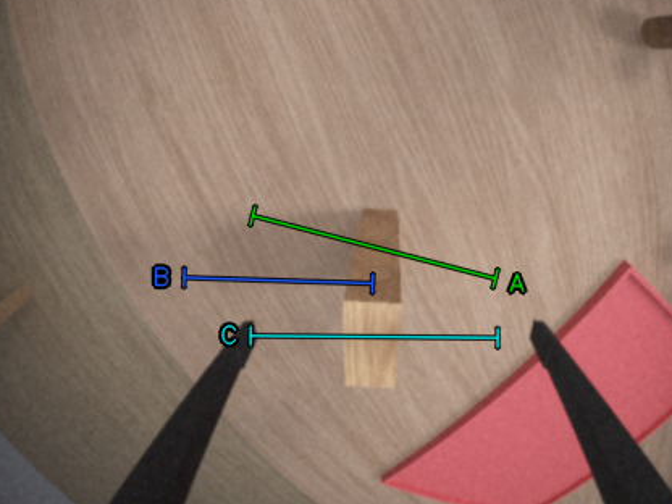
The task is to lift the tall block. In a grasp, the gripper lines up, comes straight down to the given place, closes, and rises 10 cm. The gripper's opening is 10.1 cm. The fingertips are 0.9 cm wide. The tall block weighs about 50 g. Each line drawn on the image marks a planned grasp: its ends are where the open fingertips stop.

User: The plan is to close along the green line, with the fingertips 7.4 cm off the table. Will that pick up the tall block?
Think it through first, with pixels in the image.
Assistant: Open fingertips: (252, 215) and (495, 278)
Way in: clear.
Between the pads: nothing. They close 0.3 cm to the side of it.
Answer: No.
